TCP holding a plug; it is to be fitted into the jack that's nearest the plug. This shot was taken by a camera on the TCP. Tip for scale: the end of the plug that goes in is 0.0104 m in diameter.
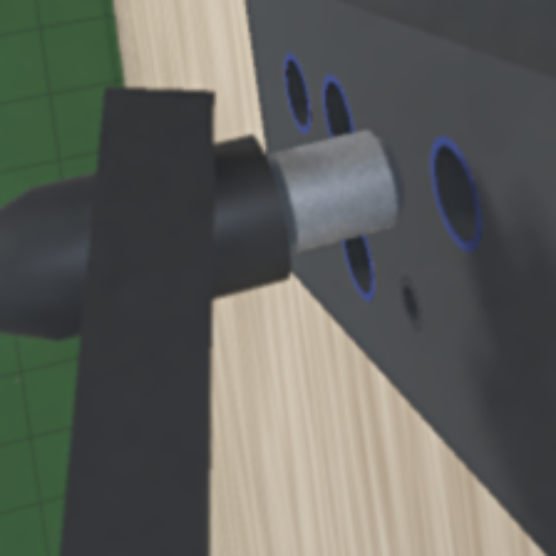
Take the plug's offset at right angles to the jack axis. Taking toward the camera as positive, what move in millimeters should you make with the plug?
-2 mm

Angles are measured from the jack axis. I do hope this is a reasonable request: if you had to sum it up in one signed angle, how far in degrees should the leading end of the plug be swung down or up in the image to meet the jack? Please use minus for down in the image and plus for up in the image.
-1.7°

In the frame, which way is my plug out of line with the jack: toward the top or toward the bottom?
top

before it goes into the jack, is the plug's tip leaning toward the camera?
yes

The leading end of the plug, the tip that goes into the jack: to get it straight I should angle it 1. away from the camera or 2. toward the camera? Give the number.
1
